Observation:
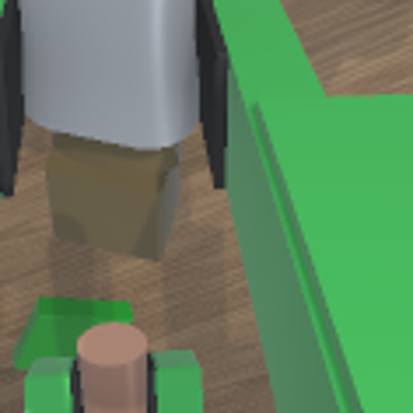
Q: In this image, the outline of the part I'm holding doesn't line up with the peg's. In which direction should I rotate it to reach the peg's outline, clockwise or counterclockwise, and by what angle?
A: Counterclockwise, 19.0°.

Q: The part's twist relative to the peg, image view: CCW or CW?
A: CW

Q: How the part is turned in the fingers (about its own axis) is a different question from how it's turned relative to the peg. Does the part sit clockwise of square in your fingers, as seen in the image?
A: Yes

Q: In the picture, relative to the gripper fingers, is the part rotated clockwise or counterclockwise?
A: It's rotated clockwise.

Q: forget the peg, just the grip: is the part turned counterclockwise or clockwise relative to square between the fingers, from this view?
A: clockwise

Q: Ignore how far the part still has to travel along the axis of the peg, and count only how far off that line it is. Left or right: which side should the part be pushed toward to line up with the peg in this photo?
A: left
